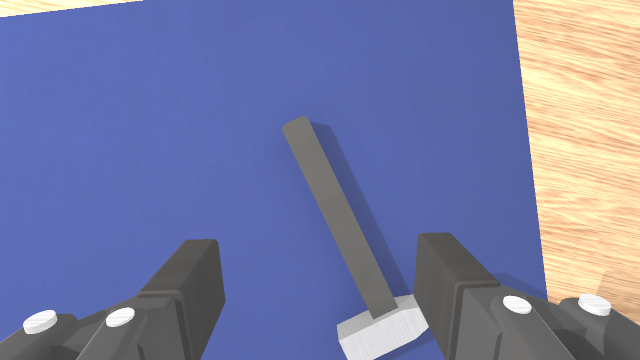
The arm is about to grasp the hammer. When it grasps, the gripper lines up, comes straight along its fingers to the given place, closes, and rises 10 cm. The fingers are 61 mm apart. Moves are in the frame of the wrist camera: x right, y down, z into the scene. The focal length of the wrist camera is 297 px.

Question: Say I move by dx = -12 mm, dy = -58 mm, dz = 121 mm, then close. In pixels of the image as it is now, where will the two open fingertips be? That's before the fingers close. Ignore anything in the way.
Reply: (260, 140) and (344, 138)

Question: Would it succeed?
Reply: No.
